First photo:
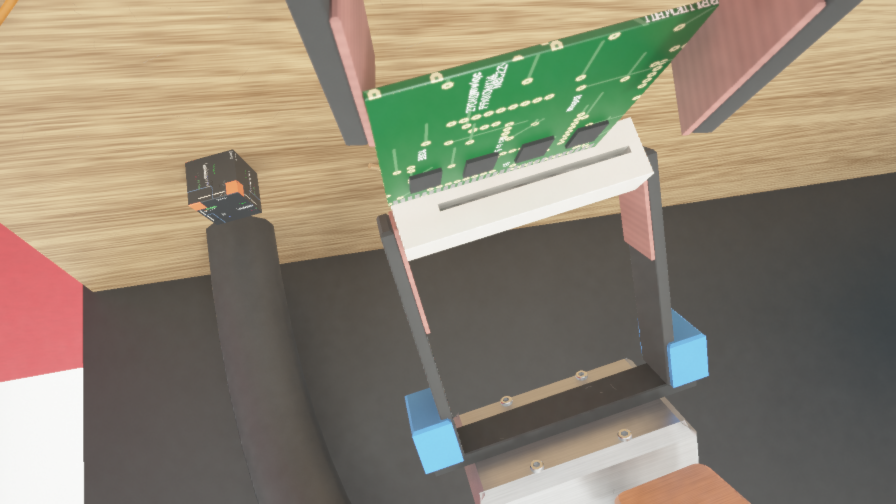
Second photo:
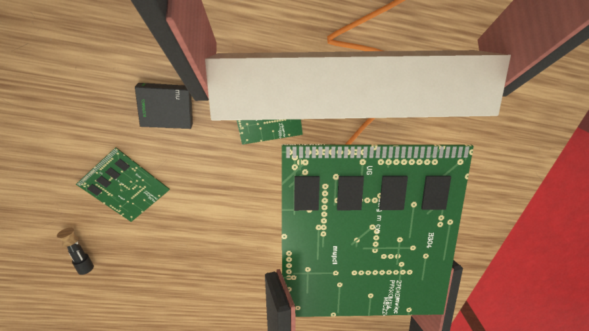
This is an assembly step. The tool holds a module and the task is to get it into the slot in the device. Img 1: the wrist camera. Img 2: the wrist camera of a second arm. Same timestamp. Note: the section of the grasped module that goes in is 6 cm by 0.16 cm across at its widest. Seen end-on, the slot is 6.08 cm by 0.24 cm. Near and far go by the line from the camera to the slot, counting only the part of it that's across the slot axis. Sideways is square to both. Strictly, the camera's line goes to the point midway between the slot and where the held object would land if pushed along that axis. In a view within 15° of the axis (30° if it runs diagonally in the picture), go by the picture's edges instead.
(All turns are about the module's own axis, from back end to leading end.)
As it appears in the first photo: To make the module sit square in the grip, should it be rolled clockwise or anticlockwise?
Clockwise

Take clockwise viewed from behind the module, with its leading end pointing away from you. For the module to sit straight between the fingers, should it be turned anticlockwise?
No

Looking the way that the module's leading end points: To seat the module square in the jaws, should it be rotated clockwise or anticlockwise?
Clockwise

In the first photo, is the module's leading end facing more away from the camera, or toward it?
Away
